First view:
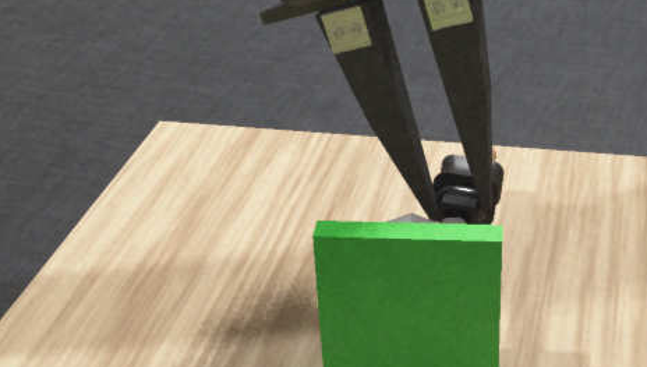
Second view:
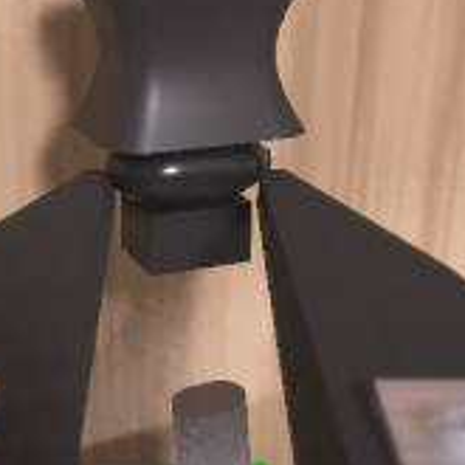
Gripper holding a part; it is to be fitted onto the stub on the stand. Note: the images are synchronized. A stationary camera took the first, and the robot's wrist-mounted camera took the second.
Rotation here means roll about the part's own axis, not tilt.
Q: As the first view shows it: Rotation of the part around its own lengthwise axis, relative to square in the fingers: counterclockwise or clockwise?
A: Clockwise
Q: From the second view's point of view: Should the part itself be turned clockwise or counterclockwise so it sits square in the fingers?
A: Clockwise
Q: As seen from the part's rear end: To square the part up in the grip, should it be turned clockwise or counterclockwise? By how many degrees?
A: Clockwise, 22.0 degrees
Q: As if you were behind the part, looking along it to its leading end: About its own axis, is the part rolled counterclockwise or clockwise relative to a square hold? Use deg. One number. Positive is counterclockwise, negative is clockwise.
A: 22.0
